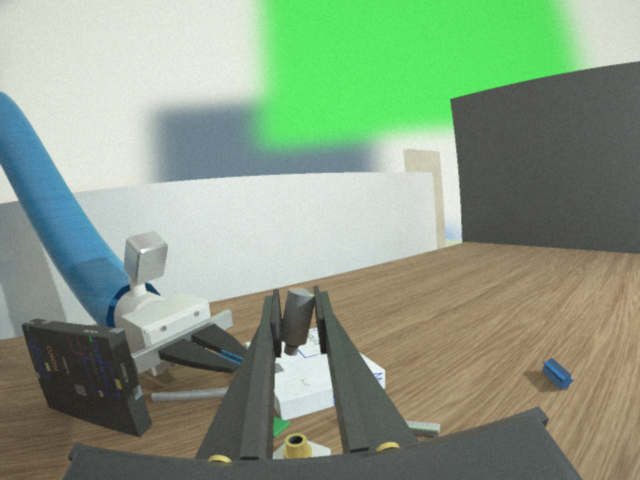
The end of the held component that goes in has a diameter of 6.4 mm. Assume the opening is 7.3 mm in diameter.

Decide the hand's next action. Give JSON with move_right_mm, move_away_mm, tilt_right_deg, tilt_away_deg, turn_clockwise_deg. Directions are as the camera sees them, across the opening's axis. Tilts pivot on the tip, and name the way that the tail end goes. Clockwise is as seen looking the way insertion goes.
{"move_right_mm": -3.4, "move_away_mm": 2.4, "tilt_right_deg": -16, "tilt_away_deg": 1, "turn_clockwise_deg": 0}
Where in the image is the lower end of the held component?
(290,353)
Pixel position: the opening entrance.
(295,439)
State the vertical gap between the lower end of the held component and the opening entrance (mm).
53 mm
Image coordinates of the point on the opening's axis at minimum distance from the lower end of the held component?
(282,351)
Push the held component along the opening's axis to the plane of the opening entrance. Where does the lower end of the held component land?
(302,441)
